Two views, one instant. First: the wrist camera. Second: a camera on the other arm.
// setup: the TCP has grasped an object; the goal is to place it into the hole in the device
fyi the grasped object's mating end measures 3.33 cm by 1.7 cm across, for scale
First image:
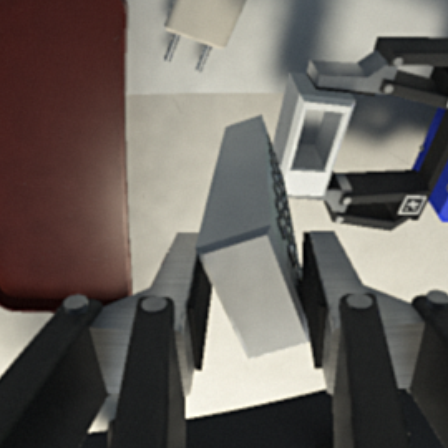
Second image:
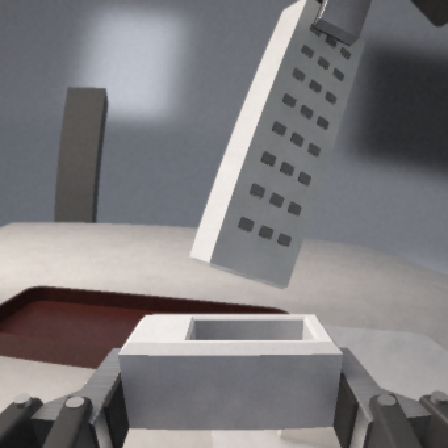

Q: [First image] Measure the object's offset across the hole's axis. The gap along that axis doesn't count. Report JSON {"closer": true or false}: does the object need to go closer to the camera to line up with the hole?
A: {"closer": false}
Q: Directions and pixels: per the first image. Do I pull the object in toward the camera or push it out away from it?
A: Push it out away from the camera, 11 mm.
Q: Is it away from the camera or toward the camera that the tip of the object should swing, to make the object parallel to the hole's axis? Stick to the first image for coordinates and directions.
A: Toward
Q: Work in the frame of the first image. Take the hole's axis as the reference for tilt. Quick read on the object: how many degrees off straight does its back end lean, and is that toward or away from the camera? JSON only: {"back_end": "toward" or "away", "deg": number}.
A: {"back_end": "toward", "deg": 21}
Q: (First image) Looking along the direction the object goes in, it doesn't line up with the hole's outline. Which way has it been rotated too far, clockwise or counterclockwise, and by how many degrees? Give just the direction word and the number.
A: counterclockwise 27
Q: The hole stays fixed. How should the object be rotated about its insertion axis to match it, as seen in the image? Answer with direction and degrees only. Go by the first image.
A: clockwise 27 degrees
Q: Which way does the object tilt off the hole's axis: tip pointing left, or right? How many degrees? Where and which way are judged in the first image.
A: Right, 1 degree
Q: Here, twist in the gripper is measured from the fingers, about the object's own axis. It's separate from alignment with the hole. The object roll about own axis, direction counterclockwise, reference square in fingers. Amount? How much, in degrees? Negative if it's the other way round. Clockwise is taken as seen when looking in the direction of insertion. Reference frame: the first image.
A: +18
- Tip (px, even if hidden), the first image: [255, 153]
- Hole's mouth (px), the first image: [317, 142]
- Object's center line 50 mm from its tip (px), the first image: [256, 193]
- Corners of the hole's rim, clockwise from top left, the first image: [307, 109], [343, 113], [325, 171], [291, 169]
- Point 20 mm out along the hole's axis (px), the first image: [327, 166]
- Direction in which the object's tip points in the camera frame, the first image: [-0.05, -0.40, 0.92]
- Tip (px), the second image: [237, 275]
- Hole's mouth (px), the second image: [251, 327]
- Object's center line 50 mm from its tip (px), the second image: [280, 149]
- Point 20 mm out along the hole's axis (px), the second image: [252, 258]
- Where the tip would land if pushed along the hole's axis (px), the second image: [237, 297]
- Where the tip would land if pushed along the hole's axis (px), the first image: [253, 143]
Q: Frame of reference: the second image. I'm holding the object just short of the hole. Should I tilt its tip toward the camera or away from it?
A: Away from the camera.
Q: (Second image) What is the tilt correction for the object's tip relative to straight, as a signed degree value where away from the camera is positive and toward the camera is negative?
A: +11°
